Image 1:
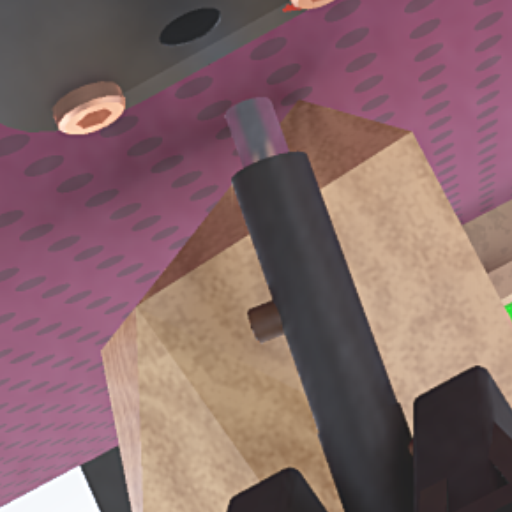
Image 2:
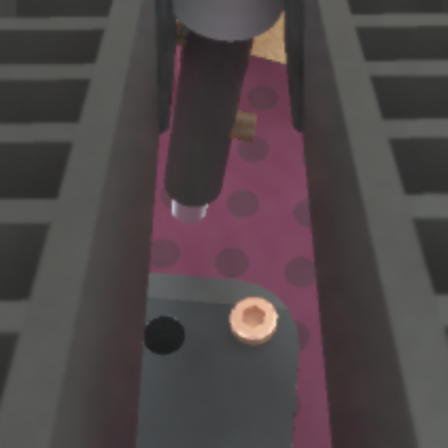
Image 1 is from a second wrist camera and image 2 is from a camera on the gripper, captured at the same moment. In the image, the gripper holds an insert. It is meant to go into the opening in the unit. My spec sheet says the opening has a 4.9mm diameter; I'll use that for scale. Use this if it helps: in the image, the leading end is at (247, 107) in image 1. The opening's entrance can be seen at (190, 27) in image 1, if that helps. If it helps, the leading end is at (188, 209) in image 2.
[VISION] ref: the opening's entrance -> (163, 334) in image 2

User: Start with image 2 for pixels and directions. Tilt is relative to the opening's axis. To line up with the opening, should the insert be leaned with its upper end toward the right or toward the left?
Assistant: Its upper end should be leaned toward the left.
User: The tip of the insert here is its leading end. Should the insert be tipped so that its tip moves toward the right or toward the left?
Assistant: Its tip should move toward the right.
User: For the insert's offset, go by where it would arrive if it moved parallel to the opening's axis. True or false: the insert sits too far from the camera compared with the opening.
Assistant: True
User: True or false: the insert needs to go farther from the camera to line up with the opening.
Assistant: False
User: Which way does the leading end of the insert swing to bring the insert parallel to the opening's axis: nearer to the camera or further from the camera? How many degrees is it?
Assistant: nearer, 1°
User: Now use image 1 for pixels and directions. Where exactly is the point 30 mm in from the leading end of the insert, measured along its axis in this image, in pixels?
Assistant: (363, 431)
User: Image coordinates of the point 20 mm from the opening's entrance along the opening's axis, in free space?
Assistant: (309, 261)
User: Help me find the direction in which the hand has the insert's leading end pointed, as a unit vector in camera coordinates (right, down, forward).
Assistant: [-0.35, -0.92, 0.19]
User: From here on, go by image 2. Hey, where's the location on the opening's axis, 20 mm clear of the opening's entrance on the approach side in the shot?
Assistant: (155, 241)
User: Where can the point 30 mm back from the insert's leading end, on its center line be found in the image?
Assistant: (215, 55)
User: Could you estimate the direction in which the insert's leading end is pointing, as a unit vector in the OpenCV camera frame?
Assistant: [-0.13, 0.69, 0.71]
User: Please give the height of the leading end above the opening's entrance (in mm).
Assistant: 2.0 mm
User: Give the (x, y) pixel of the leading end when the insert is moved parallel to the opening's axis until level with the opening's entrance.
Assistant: (188, 218)
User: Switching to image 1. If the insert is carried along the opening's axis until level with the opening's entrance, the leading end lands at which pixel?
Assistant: (238, 88)
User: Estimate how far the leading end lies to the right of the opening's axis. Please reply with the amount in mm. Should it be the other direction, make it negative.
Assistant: 1.2
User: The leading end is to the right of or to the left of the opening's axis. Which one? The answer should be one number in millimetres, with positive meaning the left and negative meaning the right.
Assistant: -1.2
